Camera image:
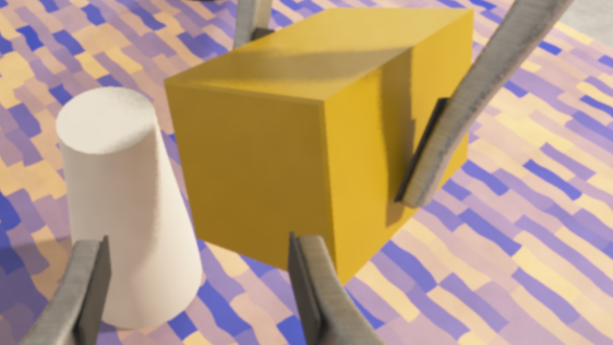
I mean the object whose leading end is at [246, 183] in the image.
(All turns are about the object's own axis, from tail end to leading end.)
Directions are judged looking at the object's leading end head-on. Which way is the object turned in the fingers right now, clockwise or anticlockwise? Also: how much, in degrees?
Anticlockwise, 16°

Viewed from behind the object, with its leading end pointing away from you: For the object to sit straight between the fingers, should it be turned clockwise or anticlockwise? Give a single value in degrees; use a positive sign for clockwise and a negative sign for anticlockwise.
-16

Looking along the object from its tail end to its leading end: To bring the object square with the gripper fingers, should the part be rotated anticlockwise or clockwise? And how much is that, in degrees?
Anticlockwise, 16°

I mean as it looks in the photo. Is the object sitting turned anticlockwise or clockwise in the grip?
Anticlockwise
